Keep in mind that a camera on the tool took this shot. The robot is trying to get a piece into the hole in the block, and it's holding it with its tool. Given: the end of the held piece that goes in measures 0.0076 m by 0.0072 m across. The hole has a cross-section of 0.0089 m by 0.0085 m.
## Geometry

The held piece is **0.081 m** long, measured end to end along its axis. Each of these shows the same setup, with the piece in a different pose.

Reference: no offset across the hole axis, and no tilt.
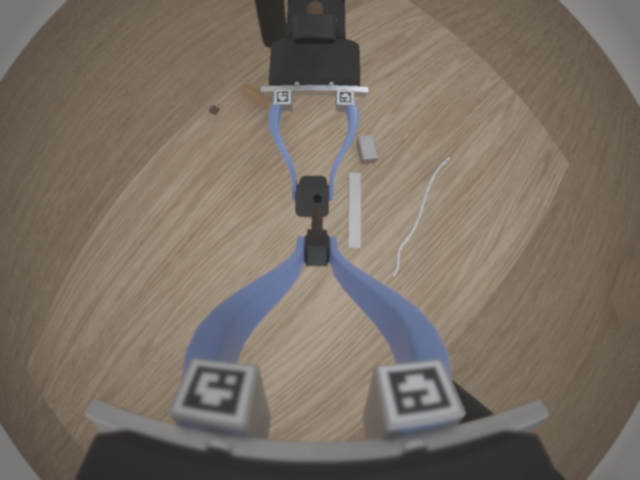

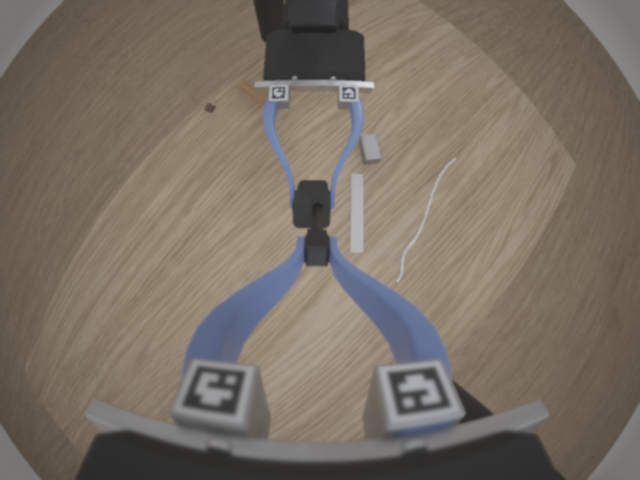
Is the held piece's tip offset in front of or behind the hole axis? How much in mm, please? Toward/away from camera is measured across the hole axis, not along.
0 mm
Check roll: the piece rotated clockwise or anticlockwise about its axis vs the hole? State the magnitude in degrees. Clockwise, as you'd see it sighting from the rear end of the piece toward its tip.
0°
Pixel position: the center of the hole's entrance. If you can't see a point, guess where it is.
(317, 208)

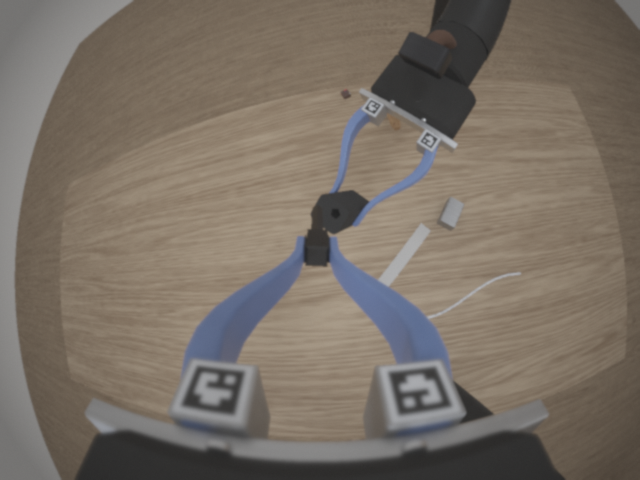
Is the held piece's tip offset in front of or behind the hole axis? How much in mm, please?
3 mm behind
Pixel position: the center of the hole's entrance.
(335, 213)

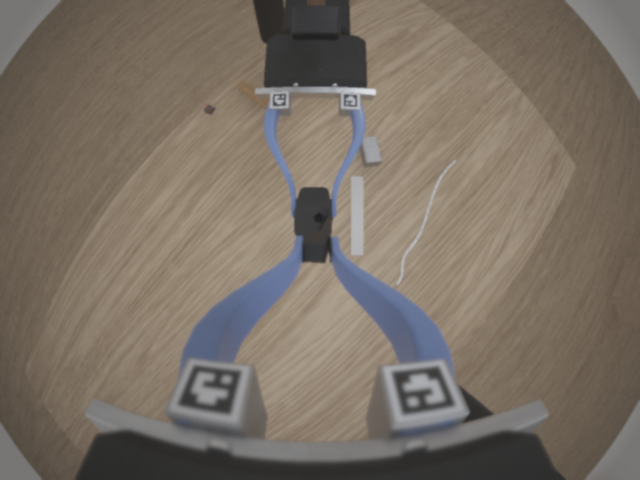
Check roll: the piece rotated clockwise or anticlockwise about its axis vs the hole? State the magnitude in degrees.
0°
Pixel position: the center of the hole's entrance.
(318, 218)

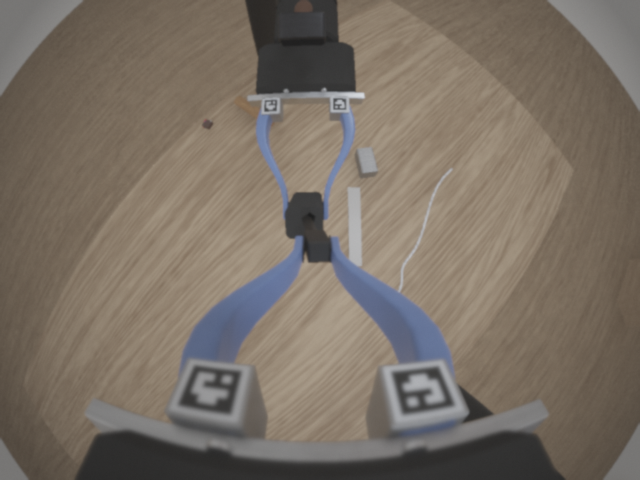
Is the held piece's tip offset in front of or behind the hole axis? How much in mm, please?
1 mm behind
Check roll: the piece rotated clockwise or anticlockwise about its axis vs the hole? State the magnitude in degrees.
1° clockwise
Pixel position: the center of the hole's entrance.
(309, 218)

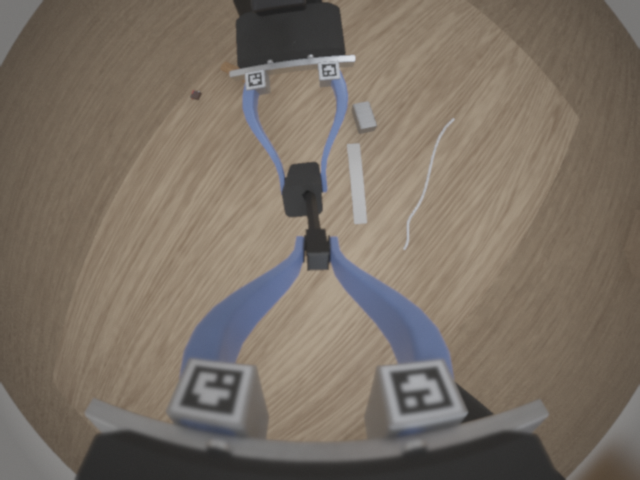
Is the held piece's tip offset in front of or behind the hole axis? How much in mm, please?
1 mm in front
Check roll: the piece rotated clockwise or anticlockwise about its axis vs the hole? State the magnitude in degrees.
6° clockwise
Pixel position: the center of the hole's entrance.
(307, 195)
